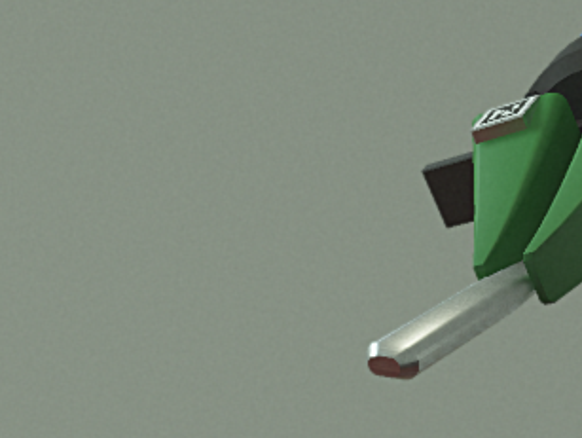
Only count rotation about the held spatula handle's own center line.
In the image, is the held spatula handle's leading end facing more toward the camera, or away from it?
toward

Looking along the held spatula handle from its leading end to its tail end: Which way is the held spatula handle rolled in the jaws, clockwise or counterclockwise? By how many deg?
19.9° clockwise

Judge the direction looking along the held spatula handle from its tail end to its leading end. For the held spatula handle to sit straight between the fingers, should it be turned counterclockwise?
no

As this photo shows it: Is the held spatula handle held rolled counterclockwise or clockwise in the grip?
clockwise
